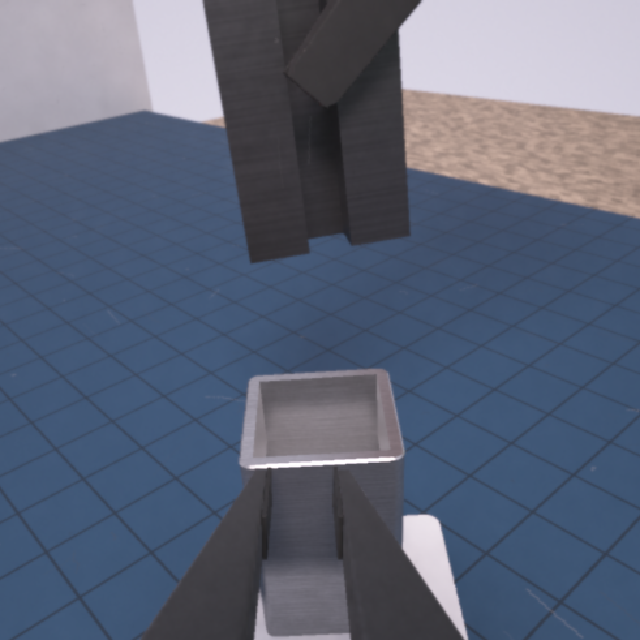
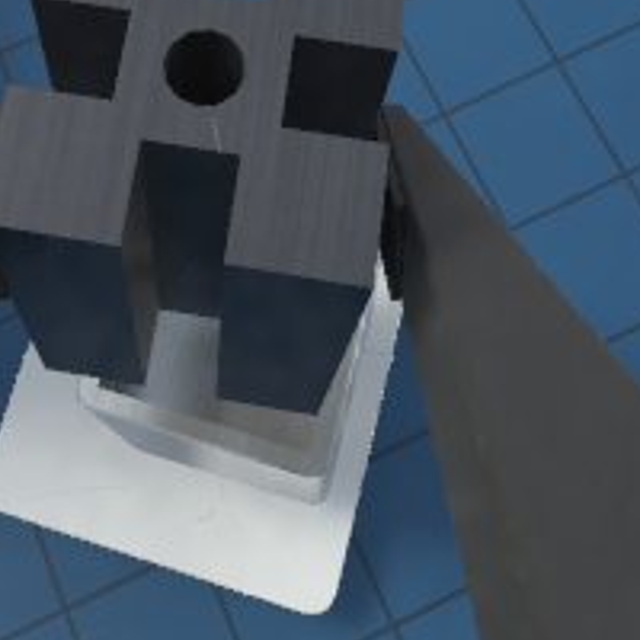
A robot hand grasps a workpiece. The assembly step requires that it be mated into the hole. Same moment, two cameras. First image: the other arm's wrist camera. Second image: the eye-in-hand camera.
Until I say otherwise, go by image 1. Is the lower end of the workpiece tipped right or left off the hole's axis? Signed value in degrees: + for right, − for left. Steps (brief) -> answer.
Lower end at [318, 227]
30 mm back along its center line: [298, 66]
If it were straight, that would be at [309, 66]
The difference has a component of 10.5 px left
At about 5.55 px/mm, that's 10.5 / 5.55 = 1.9 mm
Its back end leans asin(1.9 / 30) = 4° that way, so its lower end points right
Final answer: 4

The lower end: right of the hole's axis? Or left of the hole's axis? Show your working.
Lower end at [318, 227], hole at [319, 412]
Gap along the axis ≈ 46.9 mm
Pushed straight in, it lands at [329, 412]
Its miss has a component of 10.4 px right
Scale that way ≈ 4.12 px/mm
Offset = 10.4 / 4.12 = 2.5 mm
Final answer: right

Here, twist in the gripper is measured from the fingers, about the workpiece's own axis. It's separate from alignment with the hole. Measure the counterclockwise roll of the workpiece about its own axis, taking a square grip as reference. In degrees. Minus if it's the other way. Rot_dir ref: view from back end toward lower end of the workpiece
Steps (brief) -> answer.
Across its lower end, its midline runs from [246, 239] to [390, 214]
Square in the fingers, that would run from [247, 243] to [386, 211]
So it's rolled about 9° clockwise
Final answer: -9

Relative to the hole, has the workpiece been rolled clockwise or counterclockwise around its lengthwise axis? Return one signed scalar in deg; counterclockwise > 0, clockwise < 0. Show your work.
Across its lower end, its midline runs from [246, 239] to [390, 214]
Matched to the hole, that would run from [246, 236] to [392, 217]
So it's rolled about 7° counterclockwise
Final answer: 7

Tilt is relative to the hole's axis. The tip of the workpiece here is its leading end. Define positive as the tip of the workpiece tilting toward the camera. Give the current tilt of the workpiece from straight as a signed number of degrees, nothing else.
4

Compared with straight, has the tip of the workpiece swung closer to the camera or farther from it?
closer

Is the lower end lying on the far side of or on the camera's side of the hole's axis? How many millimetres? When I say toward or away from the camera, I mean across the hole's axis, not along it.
0.1 mm to the camera's side

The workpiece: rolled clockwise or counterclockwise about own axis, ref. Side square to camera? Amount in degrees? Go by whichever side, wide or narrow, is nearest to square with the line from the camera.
6 deg counterclockwise
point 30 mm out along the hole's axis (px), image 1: [311, 302]
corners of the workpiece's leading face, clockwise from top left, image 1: [242, 219], [374, 197], [410, 236], [250, 263]
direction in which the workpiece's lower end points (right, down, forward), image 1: [0.13, 0.86, 0.49]
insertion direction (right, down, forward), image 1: [0.07, 0.83, 0.55]
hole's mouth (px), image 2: [232, 310]
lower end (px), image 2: [202, 256]
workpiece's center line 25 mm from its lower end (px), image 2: [203, 190]
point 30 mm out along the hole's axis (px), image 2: [219, 266]
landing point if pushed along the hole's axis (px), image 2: [227, 327]
